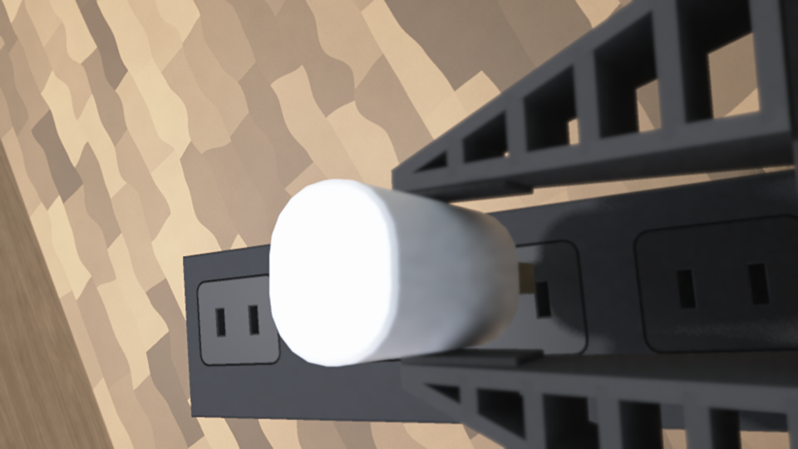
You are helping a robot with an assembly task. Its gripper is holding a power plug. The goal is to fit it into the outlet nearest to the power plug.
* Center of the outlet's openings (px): (515, 301)
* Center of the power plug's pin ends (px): (503, 280)
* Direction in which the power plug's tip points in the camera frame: [0.52, 0.09, 0.85]
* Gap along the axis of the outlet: 5 mm
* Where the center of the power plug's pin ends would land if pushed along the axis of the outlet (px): (512, 279)
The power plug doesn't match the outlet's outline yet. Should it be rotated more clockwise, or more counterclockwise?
It should be rotated more counterclockwise.
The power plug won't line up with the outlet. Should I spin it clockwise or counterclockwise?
Spin it 2° counterclockwise.
